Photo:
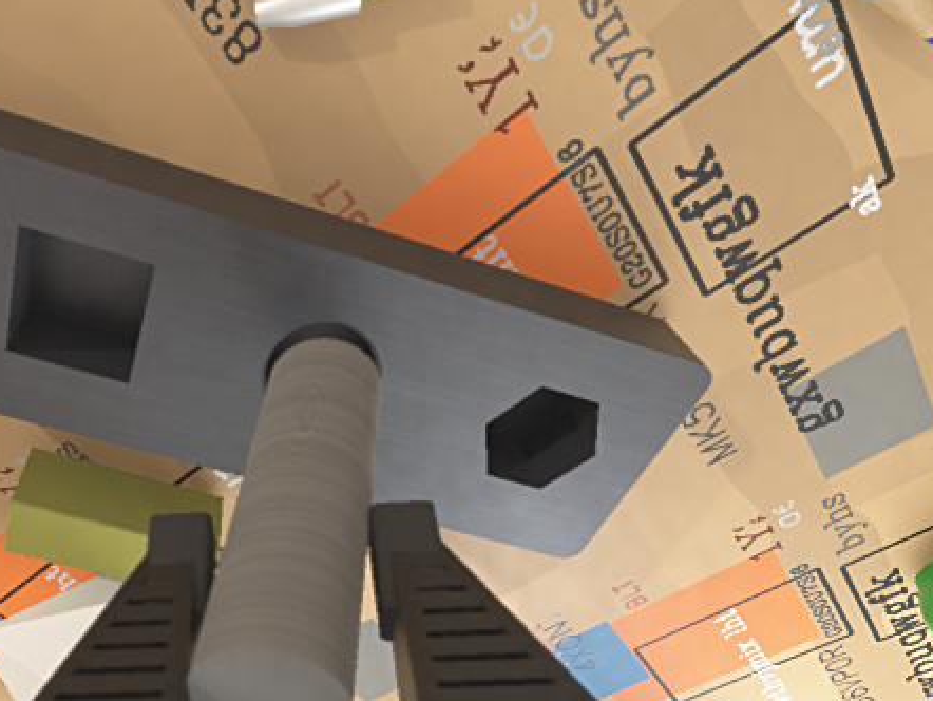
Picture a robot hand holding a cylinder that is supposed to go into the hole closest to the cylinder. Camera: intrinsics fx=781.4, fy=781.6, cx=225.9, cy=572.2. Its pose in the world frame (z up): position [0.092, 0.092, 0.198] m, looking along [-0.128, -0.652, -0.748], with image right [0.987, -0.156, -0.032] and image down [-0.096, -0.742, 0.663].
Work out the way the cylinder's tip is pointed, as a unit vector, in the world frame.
[0.16, 0.05, -0.99]

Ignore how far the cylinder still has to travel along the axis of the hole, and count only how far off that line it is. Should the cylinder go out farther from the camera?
Yes

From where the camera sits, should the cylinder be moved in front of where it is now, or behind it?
behind

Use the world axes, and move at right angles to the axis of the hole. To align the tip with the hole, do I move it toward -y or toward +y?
-y

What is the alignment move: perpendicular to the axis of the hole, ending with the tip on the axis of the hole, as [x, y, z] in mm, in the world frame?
[-0.3, -6.0, 0.0]

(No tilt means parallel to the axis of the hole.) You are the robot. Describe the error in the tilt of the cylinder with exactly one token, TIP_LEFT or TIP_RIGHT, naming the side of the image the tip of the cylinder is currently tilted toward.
TIP_RIGHT

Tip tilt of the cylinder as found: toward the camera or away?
As found, the tip is tilted 3° toward the camera.

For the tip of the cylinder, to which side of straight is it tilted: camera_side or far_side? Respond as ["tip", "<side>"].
["tip", "camera_side"]
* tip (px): [324, 389]
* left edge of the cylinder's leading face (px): [269, 393]
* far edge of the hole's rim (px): [326, 426]
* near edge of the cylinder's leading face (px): [317, 338]
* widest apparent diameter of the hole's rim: 113 px
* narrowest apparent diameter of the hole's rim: 101 px
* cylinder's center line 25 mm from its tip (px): [312, 458]
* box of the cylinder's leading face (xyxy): [269, 338, 381, 435]
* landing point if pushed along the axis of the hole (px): [320, 355]
